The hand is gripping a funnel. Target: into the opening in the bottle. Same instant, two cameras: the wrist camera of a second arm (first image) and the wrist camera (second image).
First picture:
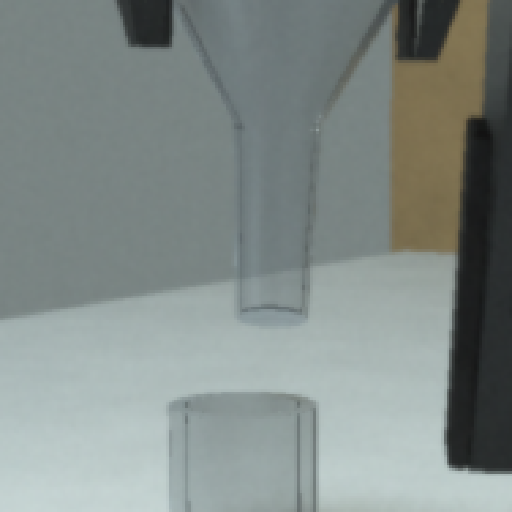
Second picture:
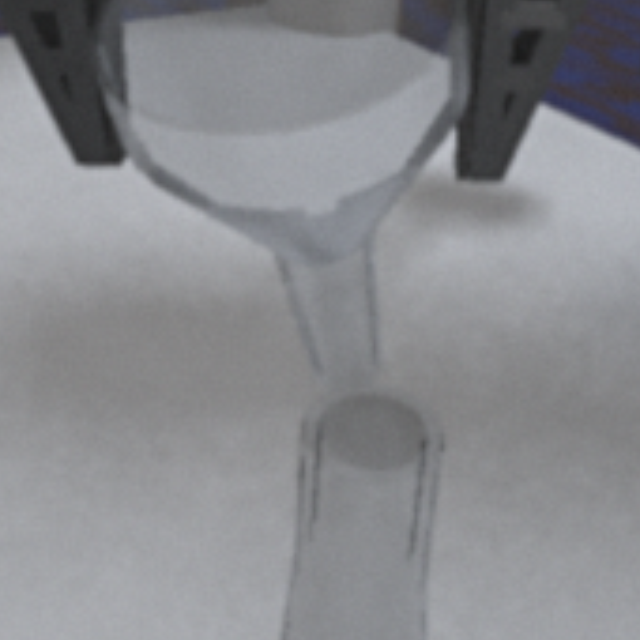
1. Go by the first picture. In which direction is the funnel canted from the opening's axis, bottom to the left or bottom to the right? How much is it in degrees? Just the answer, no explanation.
2° left
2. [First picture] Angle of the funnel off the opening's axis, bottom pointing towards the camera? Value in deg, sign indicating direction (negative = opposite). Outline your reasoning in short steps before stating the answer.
If it were straight, the funnel would be seen about 82° from end-on
It's seen about 104° from end-on
Its rear end leans 104 - 82 = 22° further from the camera, so its bottom points nearer to the camera
Final answer: 22
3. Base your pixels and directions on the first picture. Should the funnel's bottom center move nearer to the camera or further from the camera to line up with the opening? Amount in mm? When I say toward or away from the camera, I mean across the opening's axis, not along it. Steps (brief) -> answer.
The first picture: bottom at x=271, y=318, opening at x=242, y=404
The second picture: bottom at x=347, y=361, opening at x=372, y=430
Let g be the gap along the axis, d the offset away from the first picture's camera, and s the offset to the right in the first picture
s ≈ 4.2 mm
In the first picture it looks 12.1 mm out along the axis: 0.98 g + 0.18 d = 12.1
In the second picture it looks 8.8 mm out along the axis: 0.76 g - 0.62 d + 0.19 s = 8.8
Solving: g = 12.0 mm, d = 1.8 mm
Final answer: 1.8 mm nearer
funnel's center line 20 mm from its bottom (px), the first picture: x=275, y=184
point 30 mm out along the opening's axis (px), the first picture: x=241, y=191
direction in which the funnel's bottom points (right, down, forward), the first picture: [-0.03, 0.98, -0.22]
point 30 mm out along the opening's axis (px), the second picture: x=388, y=253
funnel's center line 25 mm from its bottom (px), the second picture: x=324, y=247
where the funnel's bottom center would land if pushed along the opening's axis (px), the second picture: x=341, y=428
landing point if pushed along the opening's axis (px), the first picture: x=272, y=402
